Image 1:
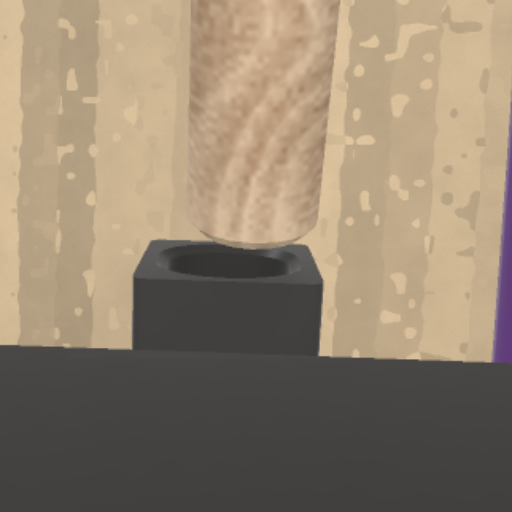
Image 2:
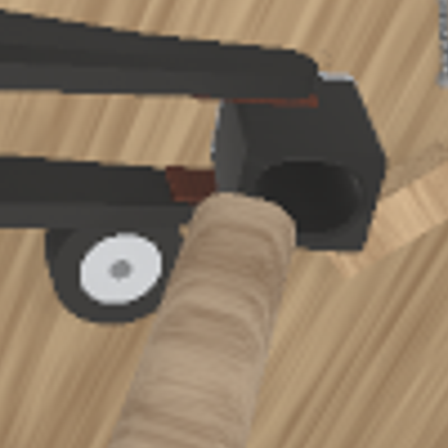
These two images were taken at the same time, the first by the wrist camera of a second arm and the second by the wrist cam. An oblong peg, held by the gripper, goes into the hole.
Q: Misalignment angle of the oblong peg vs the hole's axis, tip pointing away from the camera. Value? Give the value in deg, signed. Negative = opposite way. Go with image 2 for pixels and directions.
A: 6
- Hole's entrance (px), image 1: [228, 259]
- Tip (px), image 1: [251, 216]
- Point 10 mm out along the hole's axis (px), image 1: [232, 165]
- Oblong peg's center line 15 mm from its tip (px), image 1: [261, 55]
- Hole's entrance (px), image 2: [306, 200]
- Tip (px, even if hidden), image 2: [244, 226]
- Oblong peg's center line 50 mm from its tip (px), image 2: [184, 423]
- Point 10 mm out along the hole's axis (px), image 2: [317, 234]
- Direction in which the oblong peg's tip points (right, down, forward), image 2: [0.22, -0.56, 0.80]
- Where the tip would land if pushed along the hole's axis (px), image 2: [240, 205]
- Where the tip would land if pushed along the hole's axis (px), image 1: [248, 280]
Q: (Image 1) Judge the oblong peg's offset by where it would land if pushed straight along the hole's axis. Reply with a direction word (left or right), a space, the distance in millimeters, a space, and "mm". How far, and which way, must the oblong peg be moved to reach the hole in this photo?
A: left 2.1 mm
